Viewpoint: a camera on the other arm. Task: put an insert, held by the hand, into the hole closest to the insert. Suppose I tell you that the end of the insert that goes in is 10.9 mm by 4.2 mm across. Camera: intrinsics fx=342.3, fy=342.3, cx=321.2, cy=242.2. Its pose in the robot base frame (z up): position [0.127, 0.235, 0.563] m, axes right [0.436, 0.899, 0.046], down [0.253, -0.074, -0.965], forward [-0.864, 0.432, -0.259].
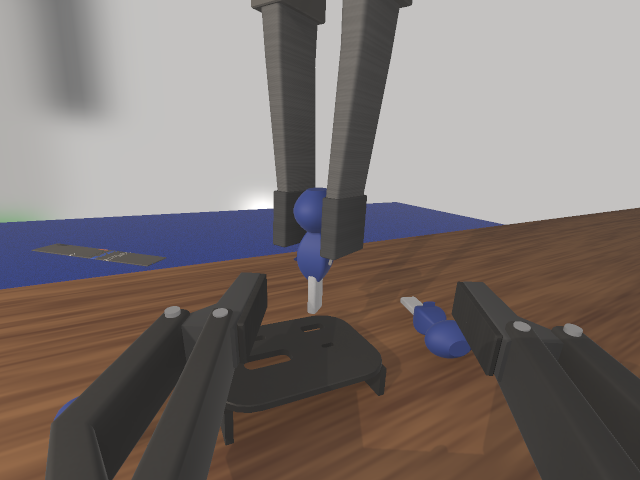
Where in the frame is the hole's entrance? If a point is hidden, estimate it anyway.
(312, 327)
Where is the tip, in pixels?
(314, 309)
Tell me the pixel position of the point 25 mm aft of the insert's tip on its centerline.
(316, 261)
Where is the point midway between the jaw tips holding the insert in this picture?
(317, 246)
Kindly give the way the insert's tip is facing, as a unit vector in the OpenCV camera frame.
[-0.03, 0.96, 0.29]
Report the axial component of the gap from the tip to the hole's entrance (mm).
11.4 mm
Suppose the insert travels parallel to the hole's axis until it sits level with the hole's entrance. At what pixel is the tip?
(313, 329)
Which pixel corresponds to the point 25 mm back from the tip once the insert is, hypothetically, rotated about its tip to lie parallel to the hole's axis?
(316, 261)
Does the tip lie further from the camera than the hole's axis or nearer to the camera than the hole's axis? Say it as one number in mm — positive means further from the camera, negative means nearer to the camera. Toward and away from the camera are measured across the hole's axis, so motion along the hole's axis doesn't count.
-1.9
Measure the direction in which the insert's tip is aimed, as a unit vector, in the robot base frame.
[-0.02, 0.03, -1.00]
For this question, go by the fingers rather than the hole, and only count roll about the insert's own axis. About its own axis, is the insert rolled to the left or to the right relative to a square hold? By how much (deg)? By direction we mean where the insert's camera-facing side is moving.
right, 15.3°
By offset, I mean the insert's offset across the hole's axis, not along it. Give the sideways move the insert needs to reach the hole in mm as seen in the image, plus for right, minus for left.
-0.9 mm
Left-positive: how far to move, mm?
0.9 mm
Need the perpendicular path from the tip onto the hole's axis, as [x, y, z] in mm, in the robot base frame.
[-2.1, 0.0, 0.0]
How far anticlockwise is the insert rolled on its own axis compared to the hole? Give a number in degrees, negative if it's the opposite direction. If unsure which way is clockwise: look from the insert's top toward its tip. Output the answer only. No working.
+43.5
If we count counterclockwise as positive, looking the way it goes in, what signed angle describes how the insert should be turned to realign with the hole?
-43.5°
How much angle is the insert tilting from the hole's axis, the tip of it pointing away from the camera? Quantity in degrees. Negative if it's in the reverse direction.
+1.5
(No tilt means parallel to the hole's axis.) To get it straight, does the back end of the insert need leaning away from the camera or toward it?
Away from the camera
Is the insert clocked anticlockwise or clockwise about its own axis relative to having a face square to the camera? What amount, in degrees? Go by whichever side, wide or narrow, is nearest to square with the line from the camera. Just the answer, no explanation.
clockwise, 21.1°
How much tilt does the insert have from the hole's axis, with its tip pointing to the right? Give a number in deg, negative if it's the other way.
+1.0
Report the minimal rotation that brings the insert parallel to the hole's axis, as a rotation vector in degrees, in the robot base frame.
[-2, -1, 0]
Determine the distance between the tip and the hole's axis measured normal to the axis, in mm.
2.1 mm
